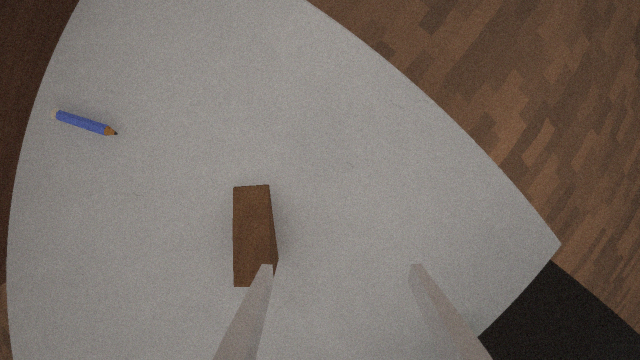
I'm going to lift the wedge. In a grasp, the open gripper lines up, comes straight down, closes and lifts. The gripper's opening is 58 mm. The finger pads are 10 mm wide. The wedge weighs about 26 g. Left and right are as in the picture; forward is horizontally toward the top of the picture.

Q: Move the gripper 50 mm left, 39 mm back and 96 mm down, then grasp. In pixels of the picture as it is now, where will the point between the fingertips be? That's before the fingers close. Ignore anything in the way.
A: (267, 249)

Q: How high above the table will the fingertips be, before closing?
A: 18 mm

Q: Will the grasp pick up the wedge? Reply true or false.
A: true

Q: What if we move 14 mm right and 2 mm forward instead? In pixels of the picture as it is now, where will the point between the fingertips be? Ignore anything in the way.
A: (375, 269)

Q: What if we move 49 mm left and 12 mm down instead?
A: (233, 258)

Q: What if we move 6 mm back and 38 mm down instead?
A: (337, 245)

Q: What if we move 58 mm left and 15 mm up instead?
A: (195, 288)
